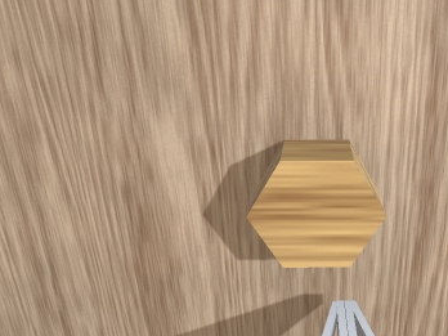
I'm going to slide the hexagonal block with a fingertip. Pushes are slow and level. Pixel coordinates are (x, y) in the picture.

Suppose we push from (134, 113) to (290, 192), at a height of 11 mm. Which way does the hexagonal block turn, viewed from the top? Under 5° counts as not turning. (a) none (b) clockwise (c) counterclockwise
a
